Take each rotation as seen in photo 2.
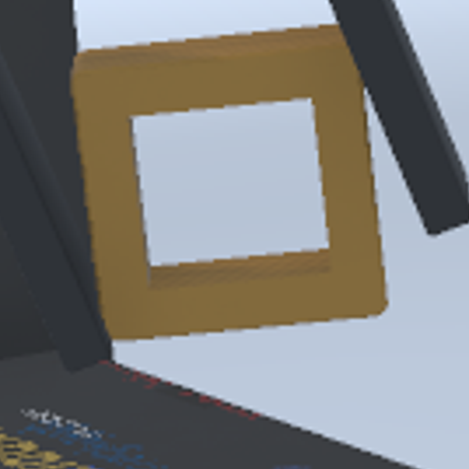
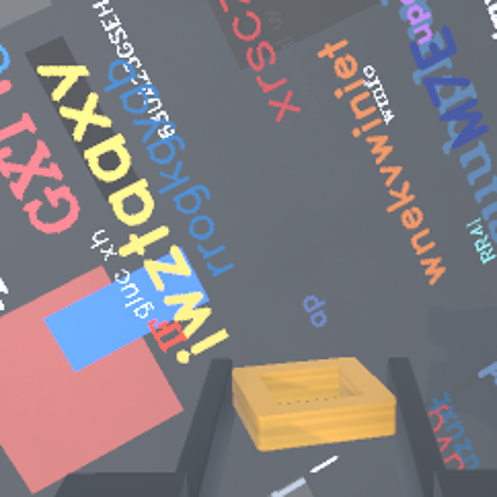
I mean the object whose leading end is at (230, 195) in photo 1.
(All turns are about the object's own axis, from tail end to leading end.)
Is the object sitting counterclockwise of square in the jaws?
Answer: yes
